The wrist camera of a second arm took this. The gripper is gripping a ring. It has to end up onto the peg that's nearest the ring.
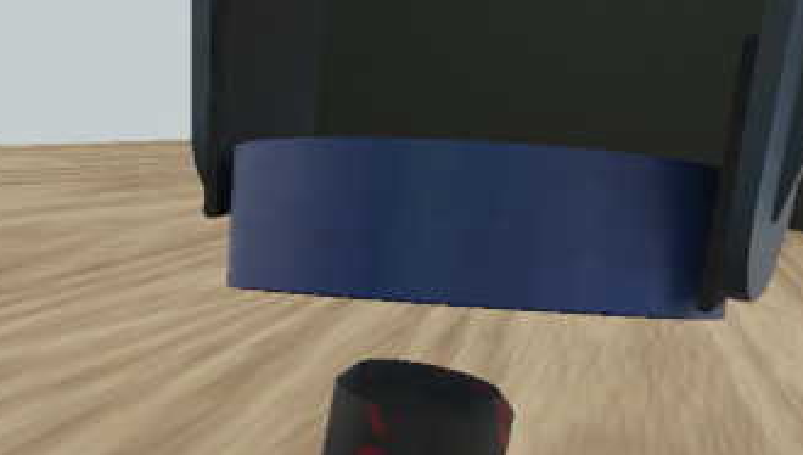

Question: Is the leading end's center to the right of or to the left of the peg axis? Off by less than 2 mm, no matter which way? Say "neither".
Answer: right
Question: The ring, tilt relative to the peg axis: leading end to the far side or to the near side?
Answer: near side
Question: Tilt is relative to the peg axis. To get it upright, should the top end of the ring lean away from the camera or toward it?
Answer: toward
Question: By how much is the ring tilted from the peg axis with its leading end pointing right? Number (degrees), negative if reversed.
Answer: 7
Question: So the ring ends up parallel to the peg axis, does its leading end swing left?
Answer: yes
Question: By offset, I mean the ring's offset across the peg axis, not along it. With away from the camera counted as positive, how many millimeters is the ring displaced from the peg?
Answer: 3.0 mm
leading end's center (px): (470, 302)
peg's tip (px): (428, 378)
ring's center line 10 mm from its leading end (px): (477, 211)
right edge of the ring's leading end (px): (719, 318)
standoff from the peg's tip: 8.7 mm
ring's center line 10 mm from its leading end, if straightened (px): (489, 213)
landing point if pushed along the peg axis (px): (454, 377)
